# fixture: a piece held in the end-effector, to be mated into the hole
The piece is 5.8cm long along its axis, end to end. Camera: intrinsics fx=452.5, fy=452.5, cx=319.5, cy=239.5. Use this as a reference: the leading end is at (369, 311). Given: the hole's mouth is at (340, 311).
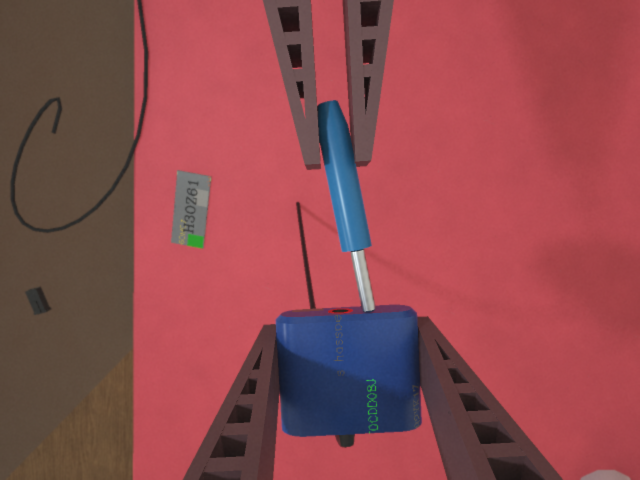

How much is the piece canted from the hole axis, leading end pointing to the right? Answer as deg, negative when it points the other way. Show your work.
Leading end at (369, 311)
50 mm back along its center line: (333, 133)
If it were straight, that would be at (360, 131)
The difference has a component of 26.9 px to the left
At about 3.66 px/mm, that's 26.9 / 3.66 = 7.3 mm
Its rear end leans asin(7.3 / 50) = 8° that way, so its leading end points to the right
Answer: 8

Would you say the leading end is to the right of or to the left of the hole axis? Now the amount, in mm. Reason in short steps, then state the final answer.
Leading end at (369, 311), hole at (340, 311)
Gap along the axis ≈ 0.3 mm
Pushed straight in, it lands at (369, 312)
Its miss has a component of 28.9 px to the right
Scale that way ≈ 3.52 px/mm
Offset = 28.9 / 3.52 = 8.2 mm
Answer: 8.2 mm right

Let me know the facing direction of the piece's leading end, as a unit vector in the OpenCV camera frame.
[0.20, 0.98, 0.07]

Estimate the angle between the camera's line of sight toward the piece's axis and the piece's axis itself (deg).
76

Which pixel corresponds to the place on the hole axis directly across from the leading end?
(340, 309)
